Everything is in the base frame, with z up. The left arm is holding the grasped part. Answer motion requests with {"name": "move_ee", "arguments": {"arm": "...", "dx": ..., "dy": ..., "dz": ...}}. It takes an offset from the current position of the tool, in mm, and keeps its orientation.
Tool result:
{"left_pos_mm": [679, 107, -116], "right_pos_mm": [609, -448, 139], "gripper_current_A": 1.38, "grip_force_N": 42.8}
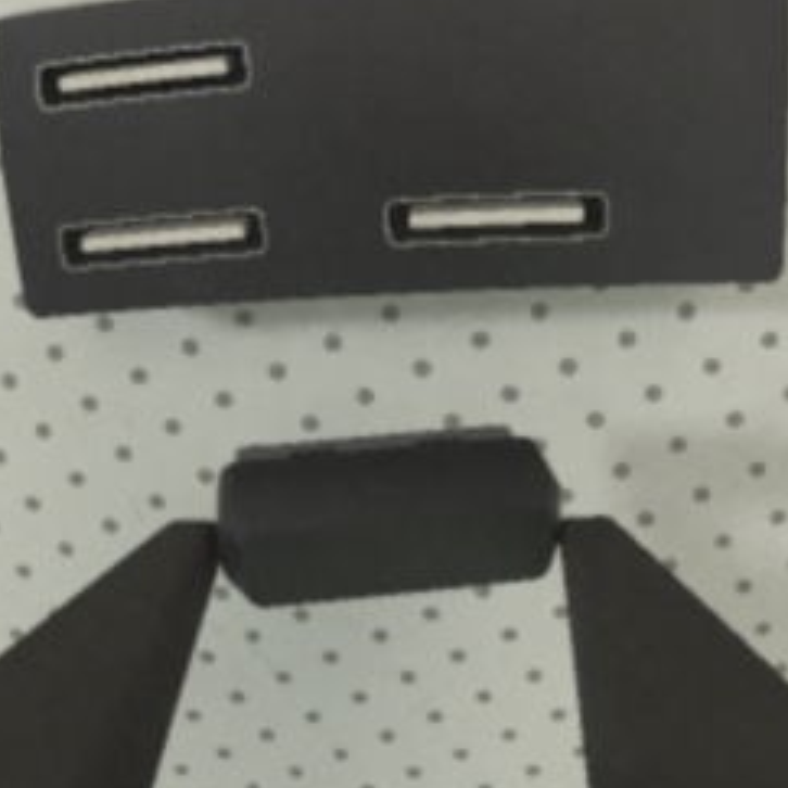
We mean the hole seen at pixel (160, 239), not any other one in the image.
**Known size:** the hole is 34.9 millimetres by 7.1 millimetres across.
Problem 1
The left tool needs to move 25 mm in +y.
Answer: {"name": "move_ee", "arguments": {"arm": "left", "dx": 0, "dy": 25, "dz": 0}}
